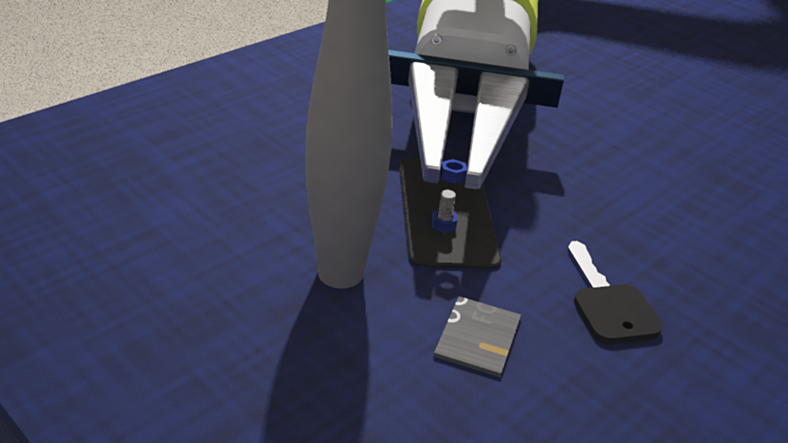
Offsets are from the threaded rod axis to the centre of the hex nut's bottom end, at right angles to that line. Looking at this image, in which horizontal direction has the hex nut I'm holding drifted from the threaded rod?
To the right.
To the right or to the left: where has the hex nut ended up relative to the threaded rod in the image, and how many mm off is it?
To the right, 0.7 mm
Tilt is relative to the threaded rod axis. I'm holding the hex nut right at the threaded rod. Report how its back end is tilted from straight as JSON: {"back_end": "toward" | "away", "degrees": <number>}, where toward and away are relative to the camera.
{"back_end": "away", "degrees": 6}
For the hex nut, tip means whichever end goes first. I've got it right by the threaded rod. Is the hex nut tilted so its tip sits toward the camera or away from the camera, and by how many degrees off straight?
Tip toward the camera, 6°
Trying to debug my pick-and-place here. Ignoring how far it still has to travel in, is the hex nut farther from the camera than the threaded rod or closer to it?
Closer
